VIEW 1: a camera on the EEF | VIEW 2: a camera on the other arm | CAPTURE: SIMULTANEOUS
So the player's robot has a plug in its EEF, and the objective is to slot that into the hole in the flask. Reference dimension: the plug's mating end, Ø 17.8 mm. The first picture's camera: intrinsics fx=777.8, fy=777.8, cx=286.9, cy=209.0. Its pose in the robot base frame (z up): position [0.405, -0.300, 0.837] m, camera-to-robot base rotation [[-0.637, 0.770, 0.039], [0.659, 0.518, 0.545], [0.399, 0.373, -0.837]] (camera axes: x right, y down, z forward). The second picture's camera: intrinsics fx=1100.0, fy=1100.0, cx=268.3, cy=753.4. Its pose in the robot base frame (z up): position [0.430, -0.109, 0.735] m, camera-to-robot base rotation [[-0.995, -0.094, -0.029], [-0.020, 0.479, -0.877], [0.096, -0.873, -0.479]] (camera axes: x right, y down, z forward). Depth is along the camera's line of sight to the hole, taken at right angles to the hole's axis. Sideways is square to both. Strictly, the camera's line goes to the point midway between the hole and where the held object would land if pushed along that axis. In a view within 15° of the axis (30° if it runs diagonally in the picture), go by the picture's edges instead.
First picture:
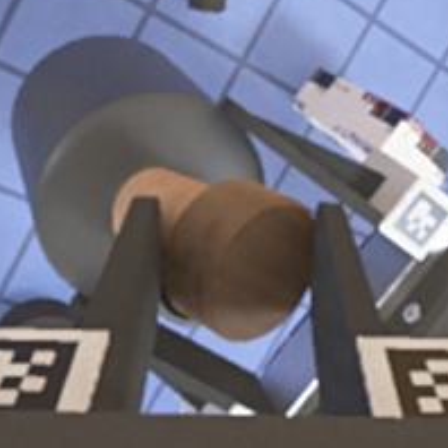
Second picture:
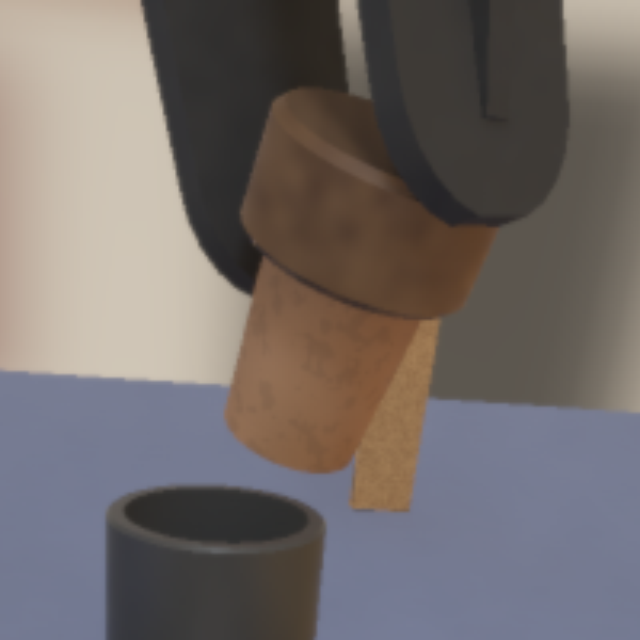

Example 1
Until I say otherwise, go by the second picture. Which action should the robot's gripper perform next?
Tilt the plug's tail end 14 degrees left and 16 degrees away from the camera, pivoting on its tip. Move the plug 7.3 mm left and 21.1 mm towards the camera. Then slide it straight in.
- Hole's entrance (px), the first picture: [201, 281]
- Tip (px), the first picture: [149, 208]
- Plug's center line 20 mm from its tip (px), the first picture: [218, 246]
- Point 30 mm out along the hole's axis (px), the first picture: [252, 363]
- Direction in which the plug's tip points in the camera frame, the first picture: [-0.69, -0.31, 0.65]
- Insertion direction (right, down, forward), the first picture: [-0.38, -0.40, 0.83]
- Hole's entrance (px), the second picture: [216, 513]
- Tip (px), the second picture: [289, 433]
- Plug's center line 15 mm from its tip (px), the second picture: [334, 311]
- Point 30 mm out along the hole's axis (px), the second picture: [232, 178]
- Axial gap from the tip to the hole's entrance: 3.8 mm
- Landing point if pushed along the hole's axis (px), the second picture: [286, 465]
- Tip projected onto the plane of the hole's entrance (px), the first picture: [145, 201]
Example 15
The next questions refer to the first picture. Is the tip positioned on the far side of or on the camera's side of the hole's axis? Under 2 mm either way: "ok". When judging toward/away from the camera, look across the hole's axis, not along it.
Camera's side
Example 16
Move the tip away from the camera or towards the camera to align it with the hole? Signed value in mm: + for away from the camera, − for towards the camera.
22.2
